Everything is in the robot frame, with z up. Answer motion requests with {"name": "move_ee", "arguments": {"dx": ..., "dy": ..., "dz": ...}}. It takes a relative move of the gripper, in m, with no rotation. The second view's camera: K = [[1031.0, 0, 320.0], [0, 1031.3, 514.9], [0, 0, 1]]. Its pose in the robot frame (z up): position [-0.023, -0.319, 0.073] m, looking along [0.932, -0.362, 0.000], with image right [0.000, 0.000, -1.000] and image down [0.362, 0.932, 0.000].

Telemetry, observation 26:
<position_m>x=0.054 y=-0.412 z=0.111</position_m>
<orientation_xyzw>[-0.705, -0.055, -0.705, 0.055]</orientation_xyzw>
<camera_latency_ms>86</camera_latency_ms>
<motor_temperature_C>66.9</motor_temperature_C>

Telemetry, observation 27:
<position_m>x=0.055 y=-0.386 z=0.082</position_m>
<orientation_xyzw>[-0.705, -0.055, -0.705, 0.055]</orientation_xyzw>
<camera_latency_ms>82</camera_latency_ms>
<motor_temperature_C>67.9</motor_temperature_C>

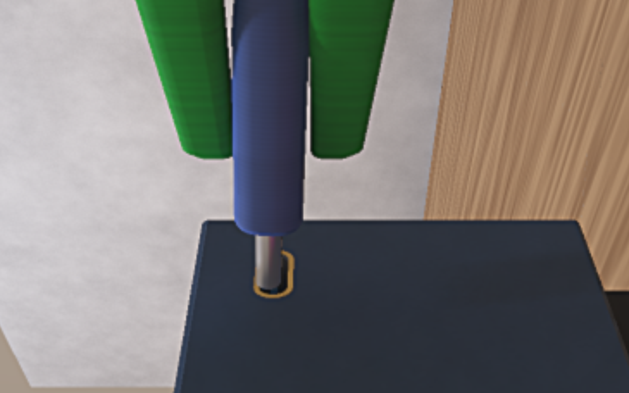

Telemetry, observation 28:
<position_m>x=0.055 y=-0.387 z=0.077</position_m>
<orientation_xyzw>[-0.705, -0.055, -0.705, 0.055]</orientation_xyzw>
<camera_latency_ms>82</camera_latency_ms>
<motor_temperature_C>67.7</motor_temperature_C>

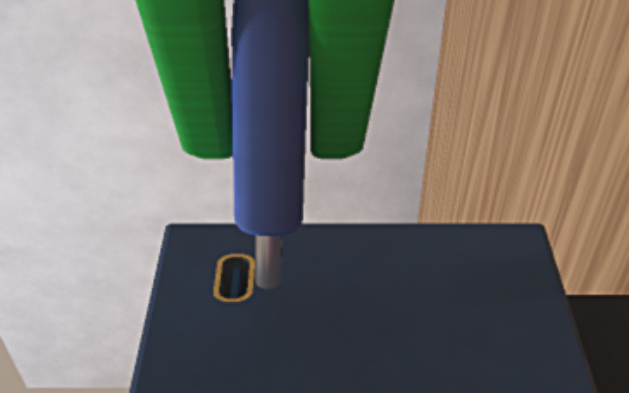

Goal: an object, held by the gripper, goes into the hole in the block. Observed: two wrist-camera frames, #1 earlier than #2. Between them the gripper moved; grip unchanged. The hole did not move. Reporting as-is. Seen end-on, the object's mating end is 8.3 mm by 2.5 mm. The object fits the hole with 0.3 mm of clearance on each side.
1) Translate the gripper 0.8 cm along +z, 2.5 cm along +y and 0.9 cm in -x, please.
{"name": "move_ee", "arguments": {"dx": -0.009, "dy": 0.025, "dz": 0.008}}
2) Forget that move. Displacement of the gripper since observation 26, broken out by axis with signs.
x=0.001 y=0.025 z=-0.034
